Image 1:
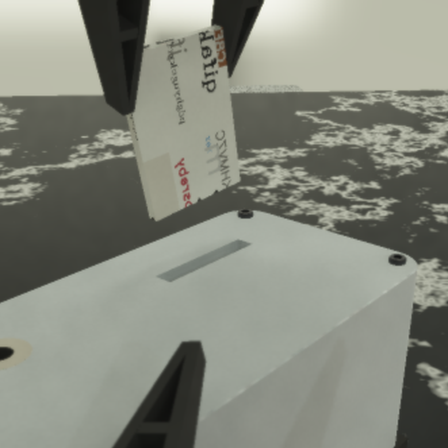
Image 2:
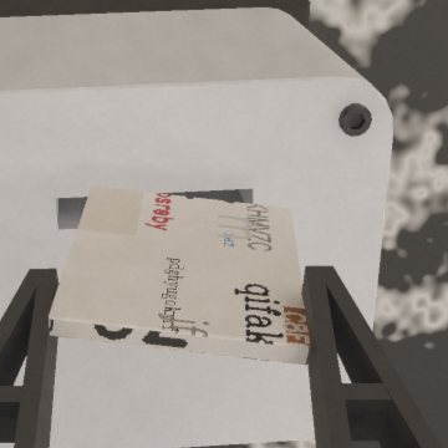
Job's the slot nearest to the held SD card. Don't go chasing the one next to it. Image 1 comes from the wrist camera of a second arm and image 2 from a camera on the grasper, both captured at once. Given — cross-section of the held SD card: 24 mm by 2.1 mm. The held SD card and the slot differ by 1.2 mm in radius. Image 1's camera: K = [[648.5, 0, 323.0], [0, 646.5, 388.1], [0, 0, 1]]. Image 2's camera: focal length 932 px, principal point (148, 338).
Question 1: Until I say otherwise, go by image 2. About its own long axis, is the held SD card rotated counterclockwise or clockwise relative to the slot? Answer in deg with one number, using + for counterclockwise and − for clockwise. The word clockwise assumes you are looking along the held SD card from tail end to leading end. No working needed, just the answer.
-6.5
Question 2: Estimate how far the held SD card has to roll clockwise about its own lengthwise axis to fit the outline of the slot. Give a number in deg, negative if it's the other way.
-6.5
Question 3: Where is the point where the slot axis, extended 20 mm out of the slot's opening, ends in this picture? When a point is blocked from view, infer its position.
(169, 271)
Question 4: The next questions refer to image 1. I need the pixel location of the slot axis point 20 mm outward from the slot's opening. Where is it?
(199, 168)
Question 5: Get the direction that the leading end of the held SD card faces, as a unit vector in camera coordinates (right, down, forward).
[0.02, 0.73, 0.69]
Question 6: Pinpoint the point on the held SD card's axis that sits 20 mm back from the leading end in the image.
(181, 106)
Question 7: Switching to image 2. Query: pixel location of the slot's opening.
(155, 209)
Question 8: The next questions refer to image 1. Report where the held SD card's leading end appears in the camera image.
(197, 199)
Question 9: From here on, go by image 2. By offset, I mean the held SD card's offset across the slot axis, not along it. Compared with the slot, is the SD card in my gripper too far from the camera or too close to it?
It's too close to the camera.
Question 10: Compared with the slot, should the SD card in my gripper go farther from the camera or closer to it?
It should go farther from the camera.
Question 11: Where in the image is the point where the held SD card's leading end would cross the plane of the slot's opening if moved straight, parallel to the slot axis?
(180, 173)
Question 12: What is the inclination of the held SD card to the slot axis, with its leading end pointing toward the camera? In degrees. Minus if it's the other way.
-0.1
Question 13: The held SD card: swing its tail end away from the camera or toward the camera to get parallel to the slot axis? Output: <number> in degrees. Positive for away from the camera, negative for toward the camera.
0.1
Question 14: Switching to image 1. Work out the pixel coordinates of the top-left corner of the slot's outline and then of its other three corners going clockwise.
(155, 276), (238, 239), (252, 243), (170, 282)
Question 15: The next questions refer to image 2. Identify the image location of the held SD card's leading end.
(190, 204)
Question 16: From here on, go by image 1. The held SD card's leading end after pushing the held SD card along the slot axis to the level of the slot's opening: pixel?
(201, 249)
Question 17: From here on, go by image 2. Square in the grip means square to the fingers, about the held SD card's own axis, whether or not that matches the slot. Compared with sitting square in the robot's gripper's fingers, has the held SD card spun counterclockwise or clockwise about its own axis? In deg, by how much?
6.6° clockwise
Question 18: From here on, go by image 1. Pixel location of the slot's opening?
(206, 259)
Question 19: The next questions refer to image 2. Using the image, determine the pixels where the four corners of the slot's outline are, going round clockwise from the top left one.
(55, 198), (253, 188), (252, 219), (57, 229)
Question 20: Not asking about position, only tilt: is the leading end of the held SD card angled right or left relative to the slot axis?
right
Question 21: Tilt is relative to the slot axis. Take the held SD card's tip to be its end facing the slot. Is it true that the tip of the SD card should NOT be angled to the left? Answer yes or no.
no
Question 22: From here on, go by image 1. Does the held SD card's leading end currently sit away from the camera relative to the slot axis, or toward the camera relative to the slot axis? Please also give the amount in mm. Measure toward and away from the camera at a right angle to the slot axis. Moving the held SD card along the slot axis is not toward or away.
6 mm away
